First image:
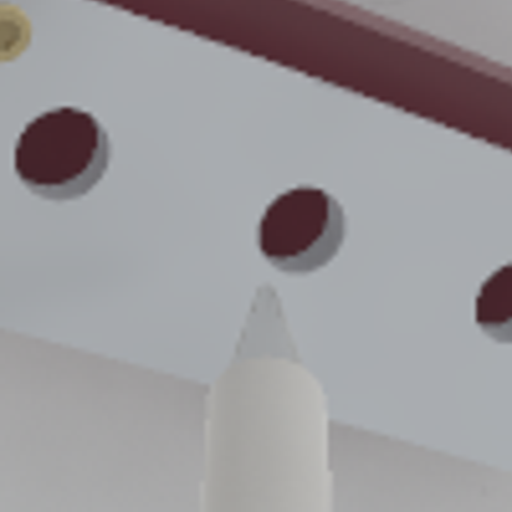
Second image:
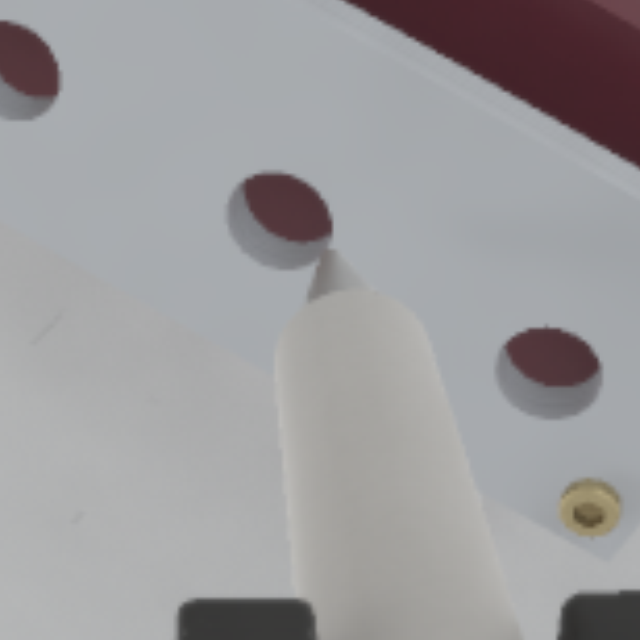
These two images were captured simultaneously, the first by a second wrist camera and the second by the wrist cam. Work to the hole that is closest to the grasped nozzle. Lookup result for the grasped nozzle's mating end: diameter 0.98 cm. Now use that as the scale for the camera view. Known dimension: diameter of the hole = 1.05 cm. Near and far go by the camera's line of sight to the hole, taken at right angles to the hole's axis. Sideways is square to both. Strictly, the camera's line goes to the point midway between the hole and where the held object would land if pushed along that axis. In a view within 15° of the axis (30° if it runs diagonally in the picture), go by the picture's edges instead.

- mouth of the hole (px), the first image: [302, 231]
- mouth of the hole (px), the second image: [279, 221]
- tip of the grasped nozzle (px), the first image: [266, 291]
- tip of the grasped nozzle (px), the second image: [331, 258]
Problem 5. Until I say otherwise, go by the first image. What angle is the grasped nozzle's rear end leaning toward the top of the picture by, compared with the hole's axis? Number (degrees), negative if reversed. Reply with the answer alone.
-10
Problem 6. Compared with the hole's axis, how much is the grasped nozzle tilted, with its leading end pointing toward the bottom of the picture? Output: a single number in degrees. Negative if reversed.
-10
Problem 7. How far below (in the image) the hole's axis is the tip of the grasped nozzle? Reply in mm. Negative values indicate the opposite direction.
2.8
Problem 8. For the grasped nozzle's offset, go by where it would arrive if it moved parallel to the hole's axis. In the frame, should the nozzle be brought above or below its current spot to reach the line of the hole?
Above
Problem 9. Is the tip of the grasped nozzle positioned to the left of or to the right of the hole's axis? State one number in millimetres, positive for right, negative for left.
-7.5
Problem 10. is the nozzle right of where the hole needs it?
no
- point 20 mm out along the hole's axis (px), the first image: [364, 292]
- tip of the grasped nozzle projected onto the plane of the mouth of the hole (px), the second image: [357, 207]
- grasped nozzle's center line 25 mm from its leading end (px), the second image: [356, 378]
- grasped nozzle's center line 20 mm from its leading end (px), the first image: [266, 394]
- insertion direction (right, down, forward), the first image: [-0.31, -0.52, 0.80]
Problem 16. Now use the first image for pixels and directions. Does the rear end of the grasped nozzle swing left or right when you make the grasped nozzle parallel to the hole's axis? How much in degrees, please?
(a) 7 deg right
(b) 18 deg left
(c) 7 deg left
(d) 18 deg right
d
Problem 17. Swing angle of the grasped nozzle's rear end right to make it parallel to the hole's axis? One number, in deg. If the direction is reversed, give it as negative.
18
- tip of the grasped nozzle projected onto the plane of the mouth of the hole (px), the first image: [238, 260]
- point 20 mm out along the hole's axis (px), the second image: [214, 329]
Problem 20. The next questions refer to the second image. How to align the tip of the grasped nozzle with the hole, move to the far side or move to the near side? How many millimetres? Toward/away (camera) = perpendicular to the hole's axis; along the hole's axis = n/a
5.5 mm to the far side
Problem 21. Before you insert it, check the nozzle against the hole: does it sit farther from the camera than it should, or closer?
Closer
